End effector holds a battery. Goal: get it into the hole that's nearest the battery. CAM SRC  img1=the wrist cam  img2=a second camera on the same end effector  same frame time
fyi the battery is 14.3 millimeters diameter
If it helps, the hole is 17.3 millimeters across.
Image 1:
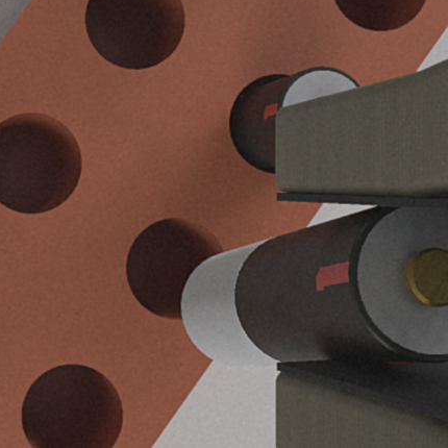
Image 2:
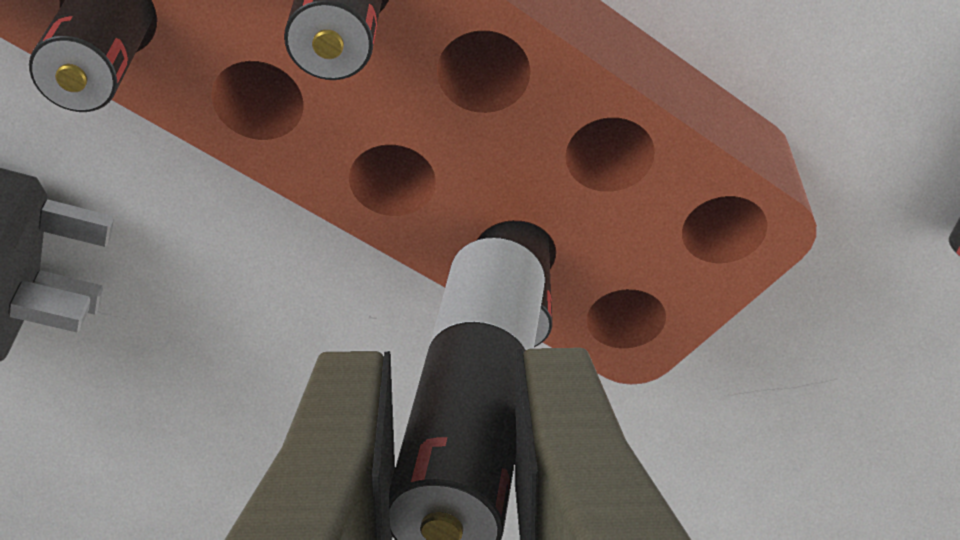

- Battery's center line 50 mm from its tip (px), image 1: (431, 278)
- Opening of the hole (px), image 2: (483, 72)
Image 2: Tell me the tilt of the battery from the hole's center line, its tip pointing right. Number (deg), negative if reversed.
+7
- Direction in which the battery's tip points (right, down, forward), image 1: [-0.10, 0.17, 0.98]
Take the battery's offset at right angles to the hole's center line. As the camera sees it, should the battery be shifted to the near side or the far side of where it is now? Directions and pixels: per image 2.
the near side
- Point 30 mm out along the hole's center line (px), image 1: (222, 276)
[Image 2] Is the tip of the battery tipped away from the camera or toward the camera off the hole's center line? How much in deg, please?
Away, 4°
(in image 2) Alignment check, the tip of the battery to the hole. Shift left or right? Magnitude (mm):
Left, 3 mm
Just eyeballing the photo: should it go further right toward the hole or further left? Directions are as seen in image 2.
It should go further left.
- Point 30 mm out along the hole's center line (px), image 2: (481, 164)
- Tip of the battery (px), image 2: (497, 276)
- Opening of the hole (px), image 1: (176, 268)
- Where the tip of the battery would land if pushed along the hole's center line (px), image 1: (150, 285)
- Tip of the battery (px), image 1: (236, 308)
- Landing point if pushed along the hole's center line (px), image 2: (498, 93)
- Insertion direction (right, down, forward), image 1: [-0.03, 0.04, 1.00]
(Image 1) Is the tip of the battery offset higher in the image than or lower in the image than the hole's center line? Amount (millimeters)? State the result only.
Lower, 3 mm
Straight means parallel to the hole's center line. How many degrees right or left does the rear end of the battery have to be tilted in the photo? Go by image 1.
4° left.
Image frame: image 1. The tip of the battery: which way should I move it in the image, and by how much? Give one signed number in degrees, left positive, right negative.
-4°
